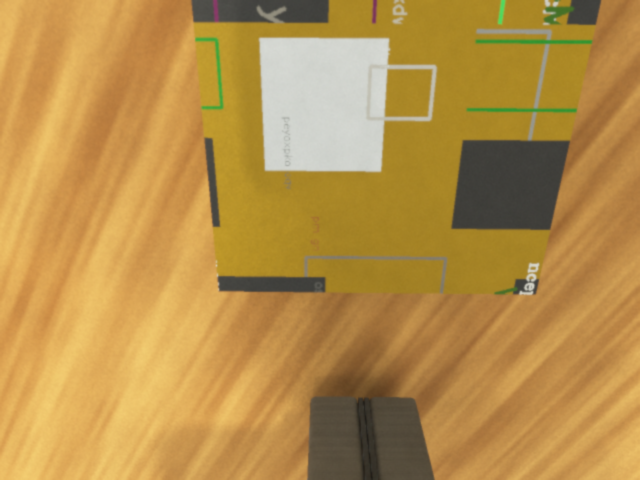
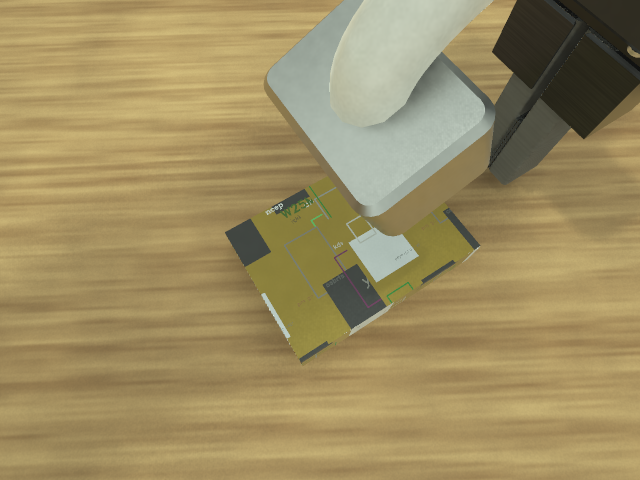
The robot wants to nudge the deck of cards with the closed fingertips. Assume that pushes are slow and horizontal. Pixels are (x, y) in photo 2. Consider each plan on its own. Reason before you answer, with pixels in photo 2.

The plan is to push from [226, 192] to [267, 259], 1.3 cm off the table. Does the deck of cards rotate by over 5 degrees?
Center of mass: [350, 246]
Looking along the push, its line passes 3.4 cm right of the center of mass.
Pushing on the right turns it counterclockwise.
Answer: Yes.

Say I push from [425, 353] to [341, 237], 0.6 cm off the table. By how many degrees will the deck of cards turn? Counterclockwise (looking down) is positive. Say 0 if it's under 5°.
Center of mass: [350, 246]
The line of the push goes through the center of mass.
That leaves almost no lever to turn it.
Answer: 0

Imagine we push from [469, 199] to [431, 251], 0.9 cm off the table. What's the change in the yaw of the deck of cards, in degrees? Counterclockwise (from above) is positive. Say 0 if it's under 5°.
Center of mass: [350, 246]
Looking along the push, its line passes 3.0 cm left of the center of mass.
Pushing on the left turns it clockwise.
Answer: -12

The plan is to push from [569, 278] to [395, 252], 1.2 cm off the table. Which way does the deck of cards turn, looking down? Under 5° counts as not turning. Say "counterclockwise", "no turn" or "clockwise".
Center of mass: [350, 246]
Looking along the push, its line passes 0.1 cm left of the center of mass.
The fingertip meets that side 49° from head-on, so it slides along it, and the force ends up right of the center of mass.
That turns it counterclockwise.
Answer: counterclockwise

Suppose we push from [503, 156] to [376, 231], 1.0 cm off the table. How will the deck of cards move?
Center of mass: [350, 246]
Looking along the push, its line passes 0.1 cm left of the center of mass.
That leaves almost no lever to turn it.
Answer: It slides along with almost no turn.

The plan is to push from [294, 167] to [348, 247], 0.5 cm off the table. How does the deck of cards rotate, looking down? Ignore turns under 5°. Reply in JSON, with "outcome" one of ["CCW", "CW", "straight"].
Center of mass: [350, 246]
The line of the push goes through the center of mass.
That leaves almost no lever to turn it.
Answer: {"outcome": "straight"}
